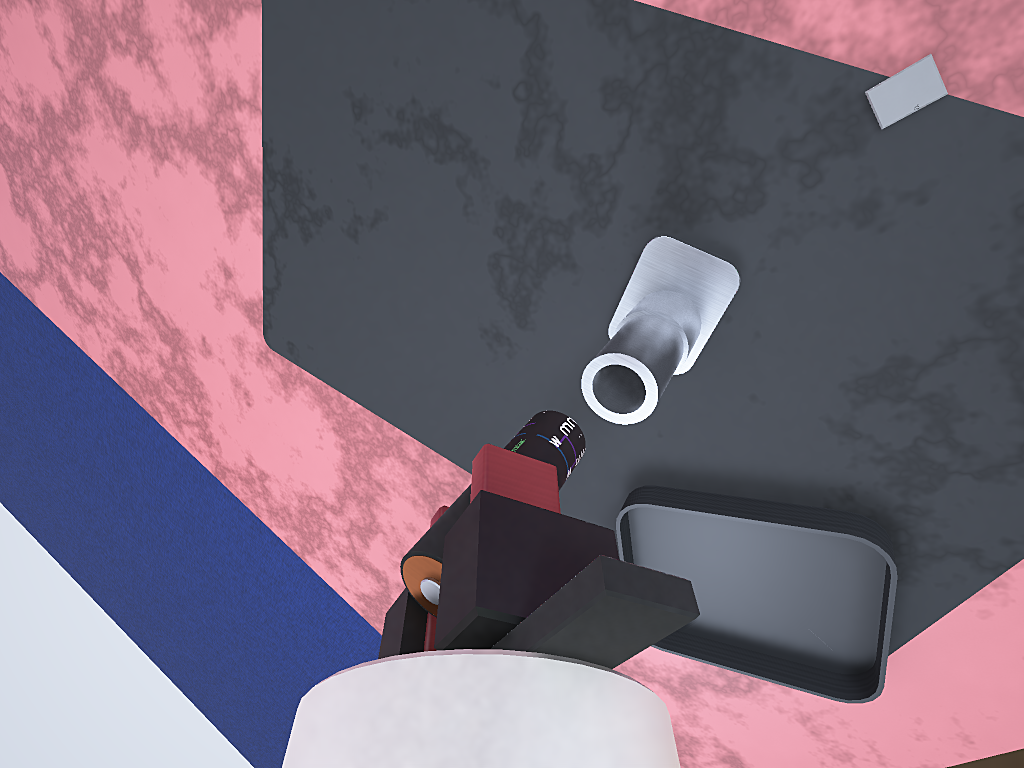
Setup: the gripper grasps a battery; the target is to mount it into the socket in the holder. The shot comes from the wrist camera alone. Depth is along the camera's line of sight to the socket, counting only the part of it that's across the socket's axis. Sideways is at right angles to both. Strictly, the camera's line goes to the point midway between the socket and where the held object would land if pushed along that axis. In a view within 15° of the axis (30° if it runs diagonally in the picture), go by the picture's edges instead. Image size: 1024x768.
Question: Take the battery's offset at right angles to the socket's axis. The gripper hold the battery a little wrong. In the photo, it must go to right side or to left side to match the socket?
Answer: Right side

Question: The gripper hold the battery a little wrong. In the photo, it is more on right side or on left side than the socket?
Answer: Left side
